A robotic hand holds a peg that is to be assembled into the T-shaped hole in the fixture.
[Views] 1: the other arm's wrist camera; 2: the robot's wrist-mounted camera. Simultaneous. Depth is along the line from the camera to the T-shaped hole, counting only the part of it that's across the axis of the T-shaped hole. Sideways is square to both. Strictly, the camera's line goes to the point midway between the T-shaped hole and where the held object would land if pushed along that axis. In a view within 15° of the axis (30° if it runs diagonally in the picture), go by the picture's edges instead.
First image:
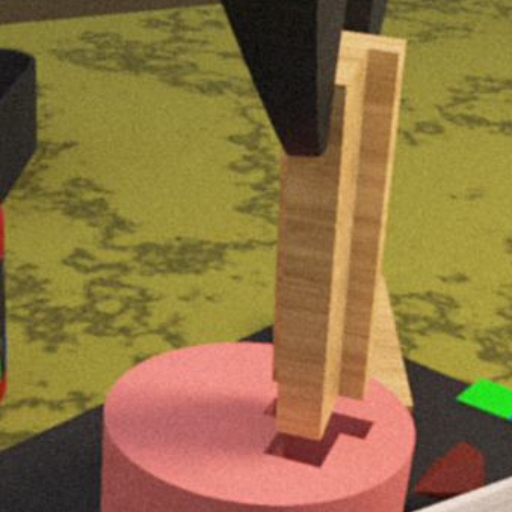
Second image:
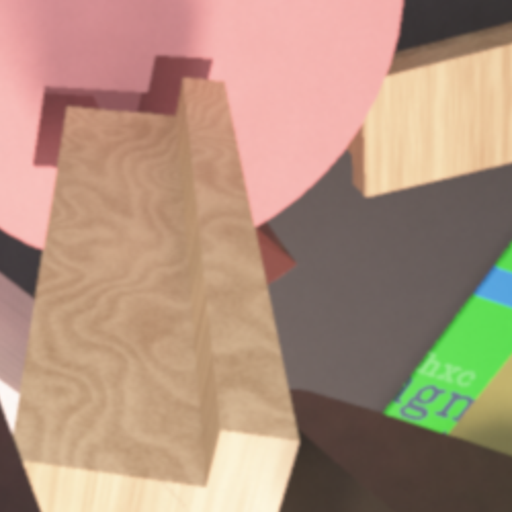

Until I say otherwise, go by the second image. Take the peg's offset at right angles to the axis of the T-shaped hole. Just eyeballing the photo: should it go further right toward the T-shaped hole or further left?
It should go further left.
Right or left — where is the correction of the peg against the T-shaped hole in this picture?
Left
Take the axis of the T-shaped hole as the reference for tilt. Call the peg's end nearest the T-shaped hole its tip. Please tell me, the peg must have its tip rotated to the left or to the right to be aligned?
To the left.
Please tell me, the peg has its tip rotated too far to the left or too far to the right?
Too far to the right.
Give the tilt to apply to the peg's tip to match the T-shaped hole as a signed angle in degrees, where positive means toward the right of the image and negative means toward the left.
-10°
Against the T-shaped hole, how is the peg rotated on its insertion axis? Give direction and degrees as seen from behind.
Anticlockwise 2°
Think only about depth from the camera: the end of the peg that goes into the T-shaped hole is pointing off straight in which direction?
Away from the camera
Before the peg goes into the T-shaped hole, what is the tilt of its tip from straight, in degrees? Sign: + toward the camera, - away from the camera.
-6°
